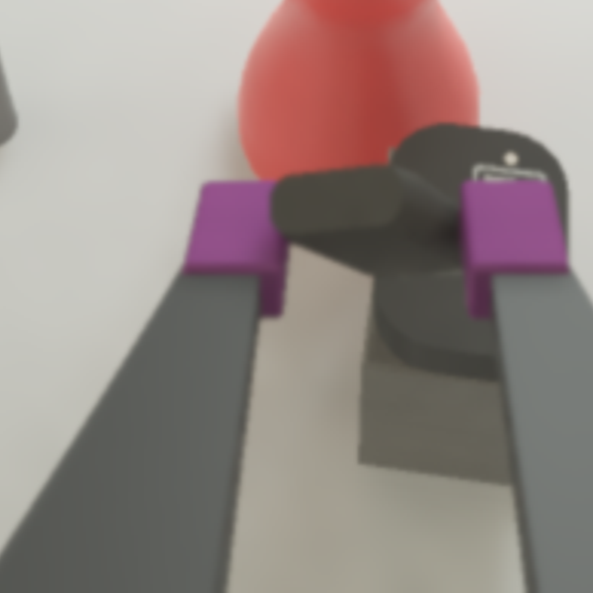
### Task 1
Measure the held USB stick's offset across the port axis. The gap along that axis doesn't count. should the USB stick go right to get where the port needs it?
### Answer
yes

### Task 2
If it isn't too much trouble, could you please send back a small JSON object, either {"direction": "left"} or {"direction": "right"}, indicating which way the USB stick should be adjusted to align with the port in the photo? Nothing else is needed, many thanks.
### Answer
{"direction": "right"}

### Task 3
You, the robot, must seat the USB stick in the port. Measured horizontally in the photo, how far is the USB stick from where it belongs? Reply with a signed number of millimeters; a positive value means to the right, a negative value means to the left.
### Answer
-8 mm

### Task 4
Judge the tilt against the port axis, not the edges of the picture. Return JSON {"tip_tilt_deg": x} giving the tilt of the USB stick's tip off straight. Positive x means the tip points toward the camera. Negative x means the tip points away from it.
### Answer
{"tip_tilt_deg": -18.8}

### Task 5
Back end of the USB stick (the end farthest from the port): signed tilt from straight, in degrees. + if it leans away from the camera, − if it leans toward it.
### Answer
-18.8°

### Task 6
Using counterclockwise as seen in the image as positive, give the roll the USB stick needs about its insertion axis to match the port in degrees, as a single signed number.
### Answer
-6.9

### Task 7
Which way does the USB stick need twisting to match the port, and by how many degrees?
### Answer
Clockwise, 6.9°

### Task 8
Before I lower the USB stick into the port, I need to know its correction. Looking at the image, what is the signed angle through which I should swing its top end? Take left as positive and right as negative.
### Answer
-15.5°

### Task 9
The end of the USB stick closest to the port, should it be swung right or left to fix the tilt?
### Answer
It should be swung left.

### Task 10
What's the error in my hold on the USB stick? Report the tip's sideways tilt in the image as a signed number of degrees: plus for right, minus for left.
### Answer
15.5°

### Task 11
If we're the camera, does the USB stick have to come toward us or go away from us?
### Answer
away from us

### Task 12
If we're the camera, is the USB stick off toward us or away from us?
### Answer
toward us

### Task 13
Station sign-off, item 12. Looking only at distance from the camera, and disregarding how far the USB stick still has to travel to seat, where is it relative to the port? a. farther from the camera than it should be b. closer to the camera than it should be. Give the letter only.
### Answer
b
